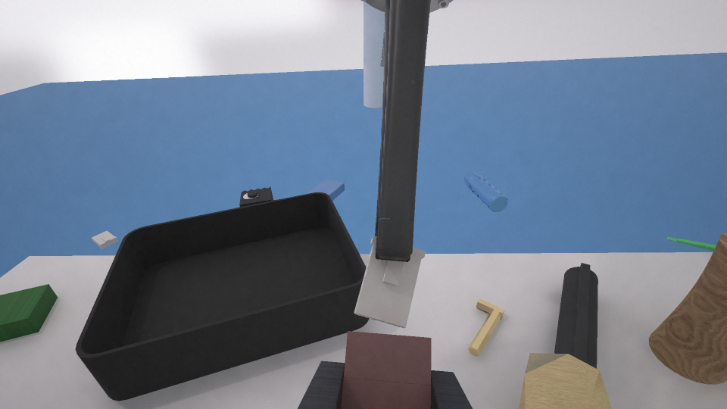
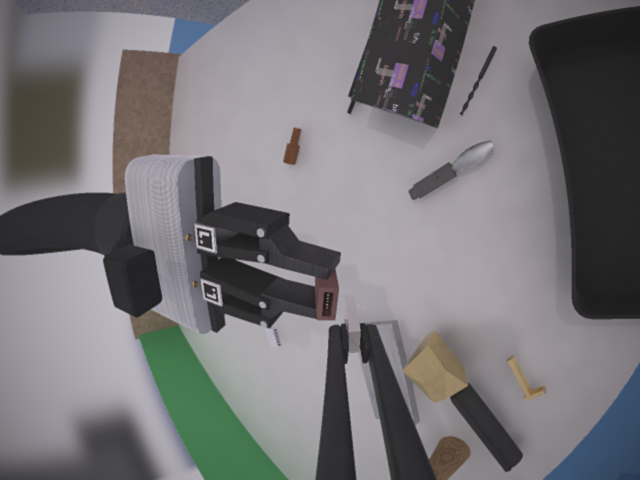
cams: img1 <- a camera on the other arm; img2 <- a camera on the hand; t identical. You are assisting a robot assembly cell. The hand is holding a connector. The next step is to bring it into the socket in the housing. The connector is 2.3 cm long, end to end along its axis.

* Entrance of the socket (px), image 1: (388, 334)
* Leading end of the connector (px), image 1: (379, 321)
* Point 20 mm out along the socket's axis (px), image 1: (392, 257)
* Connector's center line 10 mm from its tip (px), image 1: (387, 287)
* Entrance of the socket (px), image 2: (327, 304)
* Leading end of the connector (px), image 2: (349, 305)
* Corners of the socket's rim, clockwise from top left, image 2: (323, 292), (333, 292), (331, 316), (321, 316)
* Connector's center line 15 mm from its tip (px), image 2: (352, 328)
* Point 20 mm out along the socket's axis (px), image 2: (330, 330)
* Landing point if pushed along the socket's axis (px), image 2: (349, 301)
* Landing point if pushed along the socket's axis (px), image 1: (378, 333)
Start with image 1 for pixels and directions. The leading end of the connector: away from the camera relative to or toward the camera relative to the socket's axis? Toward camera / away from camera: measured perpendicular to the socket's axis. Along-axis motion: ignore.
Away
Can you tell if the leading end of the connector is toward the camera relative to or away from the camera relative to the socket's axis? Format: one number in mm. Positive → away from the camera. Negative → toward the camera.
+10.7
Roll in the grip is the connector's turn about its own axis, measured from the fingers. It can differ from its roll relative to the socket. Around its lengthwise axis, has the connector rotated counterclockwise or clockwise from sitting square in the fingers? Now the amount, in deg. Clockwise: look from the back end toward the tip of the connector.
Counterclockwise, 5°
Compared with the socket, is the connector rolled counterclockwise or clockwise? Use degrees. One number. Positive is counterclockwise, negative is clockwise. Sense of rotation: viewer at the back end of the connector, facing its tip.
+8
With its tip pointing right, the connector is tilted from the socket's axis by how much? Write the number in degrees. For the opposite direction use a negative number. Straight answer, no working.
-11
